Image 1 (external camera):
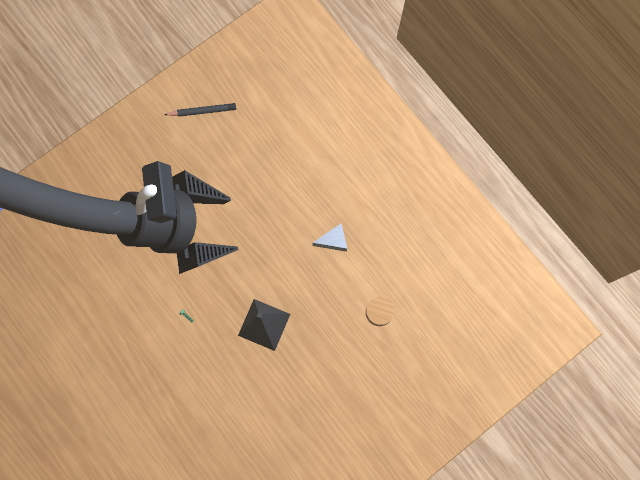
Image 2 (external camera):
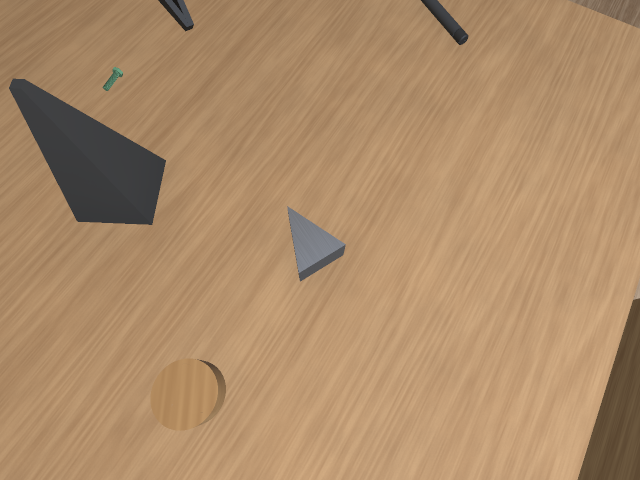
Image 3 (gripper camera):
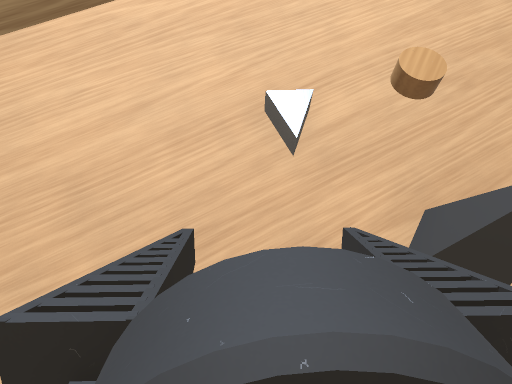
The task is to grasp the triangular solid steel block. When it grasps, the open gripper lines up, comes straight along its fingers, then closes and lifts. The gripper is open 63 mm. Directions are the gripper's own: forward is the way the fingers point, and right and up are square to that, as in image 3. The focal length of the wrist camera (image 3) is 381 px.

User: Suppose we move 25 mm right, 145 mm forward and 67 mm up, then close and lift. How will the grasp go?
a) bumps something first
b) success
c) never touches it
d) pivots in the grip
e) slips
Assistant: c
